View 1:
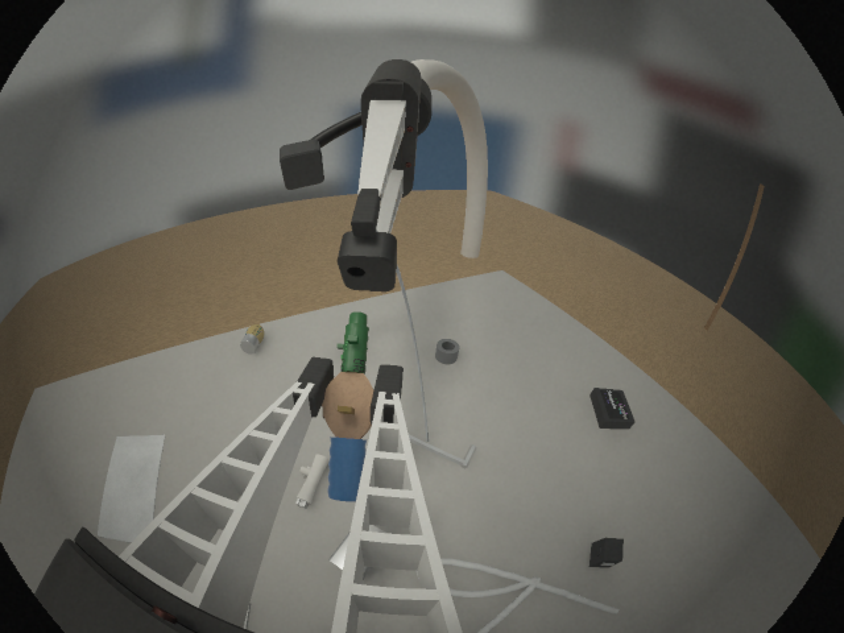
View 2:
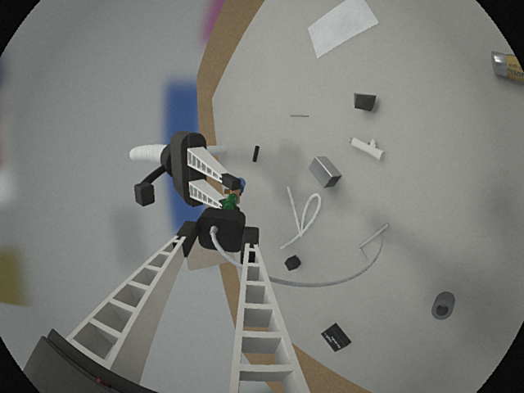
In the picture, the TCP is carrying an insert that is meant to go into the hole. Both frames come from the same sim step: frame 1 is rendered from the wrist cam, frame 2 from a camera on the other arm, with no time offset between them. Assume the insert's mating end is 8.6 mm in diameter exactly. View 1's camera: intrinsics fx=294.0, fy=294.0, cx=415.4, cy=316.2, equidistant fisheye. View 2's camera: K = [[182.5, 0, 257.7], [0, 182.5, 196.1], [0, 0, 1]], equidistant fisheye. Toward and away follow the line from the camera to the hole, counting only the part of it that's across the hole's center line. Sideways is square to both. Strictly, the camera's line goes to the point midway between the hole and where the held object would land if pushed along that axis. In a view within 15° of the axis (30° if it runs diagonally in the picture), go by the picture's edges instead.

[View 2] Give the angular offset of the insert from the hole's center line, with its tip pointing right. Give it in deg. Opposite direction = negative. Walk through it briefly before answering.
Tip at (228, 209)
50 mm back along its center line: (236, 190)
If it were straight, that would be at (237, 189)
The difference has a component of 0.5 px left
At about 0.88 px/mm, that's 0.5 / 0.88 = 0.6 mm
Its tail end leans asin(0.6 / 50) = 1° that way, so its tip points right
So: 1
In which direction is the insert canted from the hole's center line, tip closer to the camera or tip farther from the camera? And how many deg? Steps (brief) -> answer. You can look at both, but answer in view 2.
Tip at (228, 209)
50 mm back along its center line: (236, 190)
If it were straight, that would be at (237, 189)
The difference has a component of 1.4 px farther from the camera
At about 0.81 px/mm, that's 1.4 / 0.81 = 1.7 mm
Its tail end leans asin(1.7 / 50) = 2° that way, so its tip points closer to the camera
So: closer, 2 degrees
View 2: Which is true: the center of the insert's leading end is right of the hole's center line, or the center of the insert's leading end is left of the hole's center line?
right
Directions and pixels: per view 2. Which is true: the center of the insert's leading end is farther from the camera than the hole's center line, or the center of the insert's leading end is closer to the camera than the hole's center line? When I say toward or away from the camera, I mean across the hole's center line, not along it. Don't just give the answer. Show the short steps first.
View 2: tip at (228, 209), hole at (220, 217)
View 1: tip at (358, 315), hole at (356, 272)
Let g be the gap along the axis, d the offset away from view 2's camera, and s the offset to the right in view 2
s ≈ 3.2 mm
In view 2 it looks 9.8 mm out along the axis: 0.55 g - 0.84 d + 0.02 s = 9.8
In view 1 it looks 19.7 mm out along the axis: 0.86 g - 0.3 d + 0.42 s = 19.7
Solving: g = 22.4 mm, d = 3.1 mm
So: farther
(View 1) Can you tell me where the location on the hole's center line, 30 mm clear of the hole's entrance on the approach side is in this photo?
(347, 328)
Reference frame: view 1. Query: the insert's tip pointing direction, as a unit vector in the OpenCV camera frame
[0.02, -0.91, 0.42]
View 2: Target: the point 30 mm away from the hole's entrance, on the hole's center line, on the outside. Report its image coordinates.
(228, 201)
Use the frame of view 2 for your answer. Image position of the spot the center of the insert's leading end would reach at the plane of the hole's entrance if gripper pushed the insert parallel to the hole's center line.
(222, 222)
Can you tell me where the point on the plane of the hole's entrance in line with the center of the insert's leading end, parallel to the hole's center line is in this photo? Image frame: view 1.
(364, 274)
